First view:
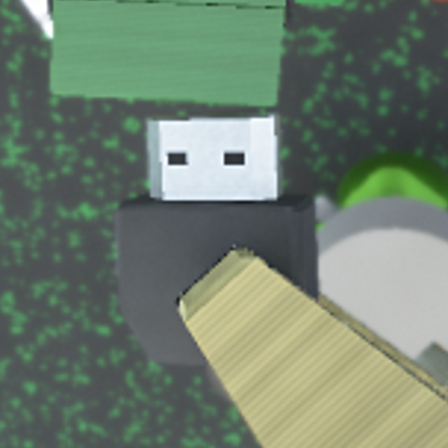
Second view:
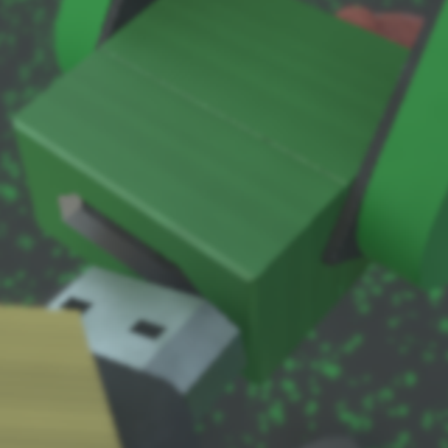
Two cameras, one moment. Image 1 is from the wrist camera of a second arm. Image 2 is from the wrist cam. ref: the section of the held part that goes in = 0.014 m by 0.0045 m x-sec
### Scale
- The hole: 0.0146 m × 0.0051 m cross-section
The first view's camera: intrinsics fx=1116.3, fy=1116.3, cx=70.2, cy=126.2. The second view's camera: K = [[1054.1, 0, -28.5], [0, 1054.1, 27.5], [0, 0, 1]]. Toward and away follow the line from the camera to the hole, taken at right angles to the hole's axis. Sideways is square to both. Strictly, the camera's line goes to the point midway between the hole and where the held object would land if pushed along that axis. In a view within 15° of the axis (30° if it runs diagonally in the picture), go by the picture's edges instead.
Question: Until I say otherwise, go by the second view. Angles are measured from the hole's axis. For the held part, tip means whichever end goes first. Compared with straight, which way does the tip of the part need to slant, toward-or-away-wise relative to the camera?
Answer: Toward the camera
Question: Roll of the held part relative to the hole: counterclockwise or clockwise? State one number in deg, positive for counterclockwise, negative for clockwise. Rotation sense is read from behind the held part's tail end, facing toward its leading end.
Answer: 18
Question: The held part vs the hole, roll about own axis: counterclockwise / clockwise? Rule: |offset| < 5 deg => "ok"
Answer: counterclockwise
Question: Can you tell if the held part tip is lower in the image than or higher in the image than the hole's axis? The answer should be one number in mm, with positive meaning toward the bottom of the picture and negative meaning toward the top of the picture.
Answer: 4.2
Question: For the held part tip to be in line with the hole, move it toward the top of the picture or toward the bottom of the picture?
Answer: up
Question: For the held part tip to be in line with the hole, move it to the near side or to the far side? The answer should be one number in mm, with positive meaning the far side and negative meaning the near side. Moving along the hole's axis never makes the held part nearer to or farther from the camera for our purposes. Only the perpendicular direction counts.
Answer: 3.1
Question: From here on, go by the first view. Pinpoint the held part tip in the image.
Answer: x=209, y=115
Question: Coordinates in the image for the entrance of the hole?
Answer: x=163, y=85
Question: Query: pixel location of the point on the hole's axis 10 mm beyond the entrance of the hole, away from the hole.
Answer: x=157, y=174
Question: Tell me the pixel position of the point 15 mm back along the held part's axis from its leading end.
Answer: x=216, y=254
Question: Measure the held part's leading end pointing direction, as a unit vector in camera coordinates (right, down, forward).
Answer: [-0.06, -1.00, -0.08]
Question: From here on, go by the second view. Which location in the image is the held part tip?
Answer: x=155, y=306
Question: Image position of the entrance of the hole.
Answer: x=128, y=249
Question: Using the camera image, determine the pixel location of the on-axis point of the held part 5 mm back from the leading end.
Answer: x=112, y=350
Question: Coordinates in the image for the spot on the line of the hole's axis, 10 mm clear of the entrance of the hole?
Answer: x=32, y=339
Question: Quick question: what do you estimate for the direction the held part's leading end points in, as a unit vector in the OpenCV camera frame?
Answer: [0.68, -0.43, 0.59]
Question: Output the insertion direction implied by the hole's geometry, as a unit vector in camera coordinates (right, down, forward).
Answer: [0.73, -0.55, 0.41]
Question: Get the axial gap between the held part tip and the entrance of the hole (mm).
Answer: 2.8 mm
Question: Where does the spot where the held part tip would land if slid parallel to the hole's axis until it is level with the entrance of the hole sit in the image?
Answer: x=181, y=281
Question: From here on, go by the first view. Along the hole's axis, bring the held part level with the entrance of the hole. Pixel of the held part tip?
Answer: x=211, y=90
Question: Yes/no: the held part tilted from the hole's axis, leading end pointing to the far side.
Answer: yes
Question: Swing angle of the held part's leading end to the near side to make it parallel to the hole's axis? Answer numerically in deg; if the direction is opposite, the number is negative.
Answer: 11
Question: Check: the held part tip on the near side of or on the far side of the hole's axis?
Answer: near side
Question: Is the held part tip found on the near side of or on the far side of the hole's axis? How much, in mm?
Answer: near side, 0.7 mm
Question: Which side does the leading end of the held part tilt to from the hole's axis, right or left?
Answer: left
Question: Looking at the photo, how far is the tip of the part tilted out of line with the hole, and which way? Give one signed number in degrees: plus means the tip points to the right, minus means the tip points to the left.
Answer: -6°
